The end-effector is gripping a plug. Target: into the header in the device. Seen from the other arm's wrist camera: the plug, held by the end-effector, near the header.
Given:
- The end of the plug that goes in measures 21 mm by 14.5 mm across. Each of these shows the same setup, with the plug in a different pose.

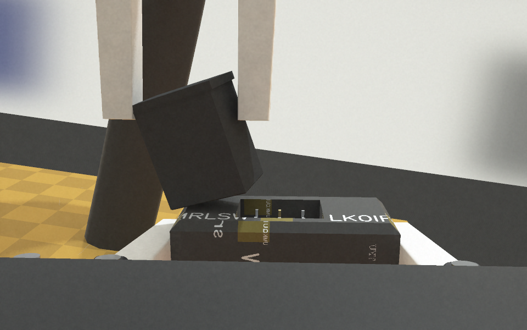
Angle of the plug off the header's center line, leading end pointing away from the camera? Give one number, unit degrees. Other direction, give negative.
-1

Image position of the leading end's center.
(218, 191)

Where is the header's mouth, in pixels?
(279, 208)

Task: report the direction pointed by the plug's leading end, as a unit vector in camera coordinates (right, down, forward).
[0.31, 0.92, 0.21]

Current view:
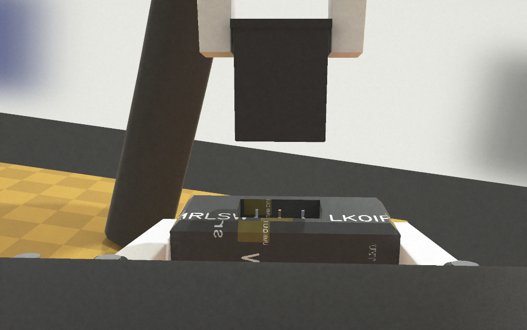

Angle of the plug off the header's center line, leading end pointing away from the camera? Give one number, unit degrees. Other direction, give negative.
0

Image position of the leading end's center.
(280, 136)

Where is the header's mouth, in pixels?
(279, 208)

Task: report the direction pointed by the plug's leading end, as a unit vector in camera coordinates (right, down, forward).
[0.00, 0.97, 0.23]

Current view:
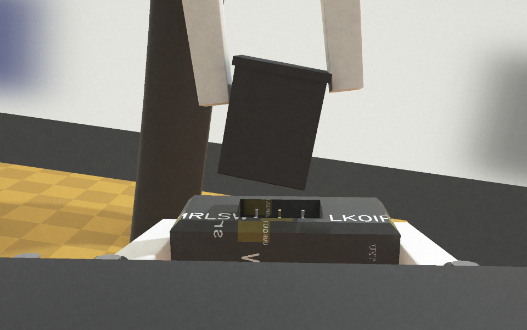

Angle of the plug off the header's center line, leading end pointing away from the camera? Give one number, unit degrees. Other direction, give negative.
0

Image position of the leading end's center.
(263, 174)

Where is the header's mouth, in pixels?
(279, 208)

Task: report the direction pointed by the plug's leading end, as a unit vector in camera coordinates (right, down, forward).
[-0.18, 0.96, 0.24]

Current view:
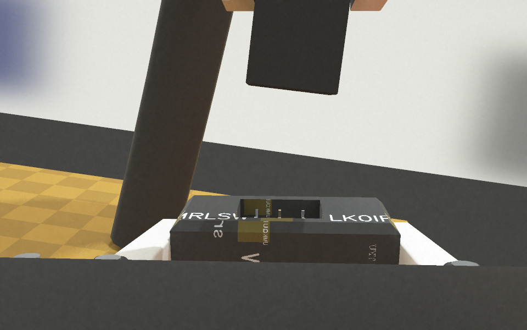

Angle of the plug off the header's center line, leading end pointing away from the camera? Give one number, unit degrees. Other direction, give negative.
-7

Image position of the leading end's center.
(290, 89)

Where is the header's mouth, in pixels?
(279, 208)

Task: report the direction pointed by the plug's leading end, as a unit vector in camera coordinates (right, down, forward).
[-0.12, 0.98, 0.13]

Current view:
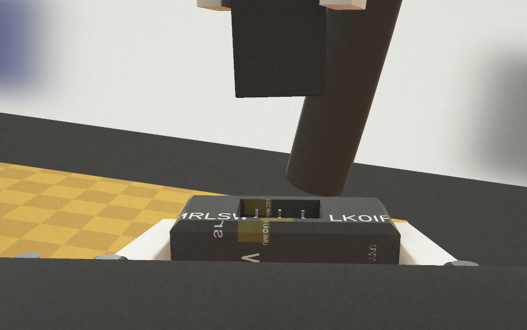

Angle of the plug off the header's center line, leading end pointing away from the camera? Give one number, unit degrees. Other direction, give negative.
5

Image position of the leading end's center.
(280, 91)

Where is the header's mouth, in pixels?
(279, 208)

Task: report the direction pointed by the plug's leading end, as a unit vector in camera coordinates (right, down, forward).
[0.03, 0.95, 0.32]

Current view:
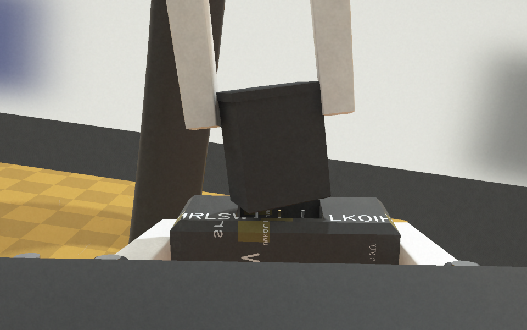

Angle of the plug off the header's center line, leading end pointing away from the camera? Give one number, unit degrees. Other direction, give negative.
-2

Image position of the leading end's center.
(279, 199)

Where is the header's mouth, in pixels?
(279, 208)

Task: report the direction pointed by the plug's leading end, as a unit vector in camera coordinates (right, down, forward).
[0.11, 0.98, 0.19]

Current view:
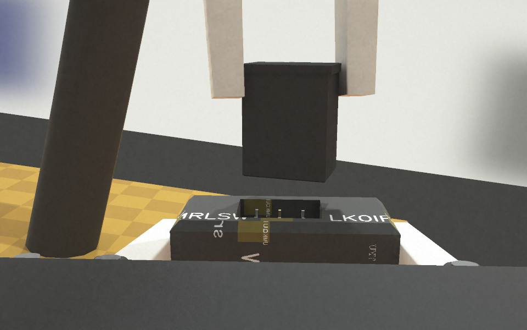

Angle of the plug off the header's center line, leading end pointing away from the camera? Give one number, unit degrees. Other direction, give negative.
0

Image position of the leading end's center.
(290, 172)

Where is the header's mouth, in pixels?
(279, 208)

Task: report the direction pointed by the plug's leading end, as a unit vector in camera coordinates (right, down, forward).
[0.00, 0.97, 0.23]

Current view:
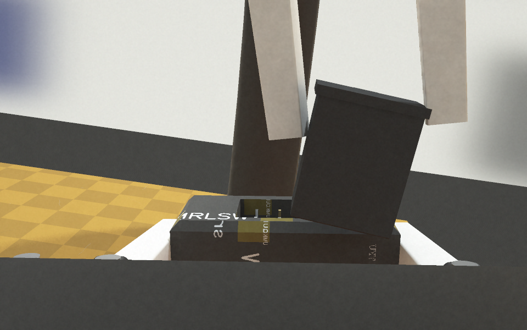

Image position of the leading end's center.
(337, 217)

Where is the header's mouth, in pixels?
(279, 208)

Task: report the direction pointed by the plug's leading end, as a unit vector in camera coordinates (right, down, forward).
[-0.21, 0.95, 0.23]
